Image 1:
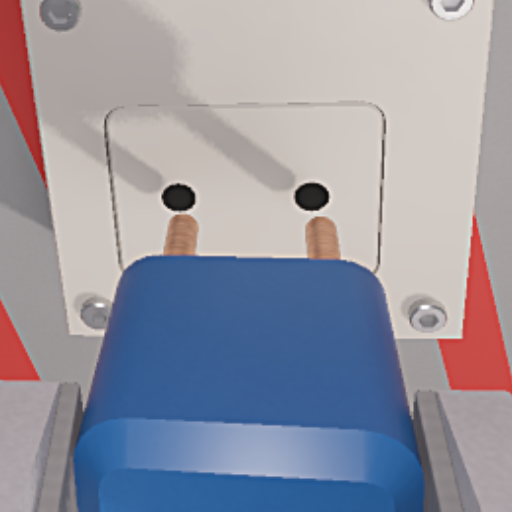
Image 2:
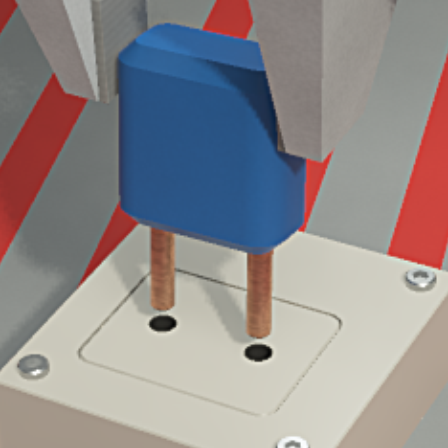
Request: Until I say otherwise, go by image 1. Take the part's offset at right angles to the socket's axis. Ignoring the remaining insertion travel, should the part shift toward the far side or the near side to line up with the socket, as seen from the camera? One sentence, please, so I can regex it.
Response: It should shift toward the near side.
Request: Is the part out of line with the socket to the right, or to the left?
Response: right
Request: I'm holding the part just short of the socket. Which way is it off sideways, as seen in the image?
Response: Right.
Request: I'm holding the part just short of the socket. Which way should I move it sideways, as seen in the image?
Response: Left.
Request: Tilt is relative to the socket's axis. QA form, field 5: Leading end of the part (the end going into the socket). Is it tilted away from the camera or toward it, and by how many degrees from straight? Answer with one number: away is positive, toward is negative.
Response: 8°
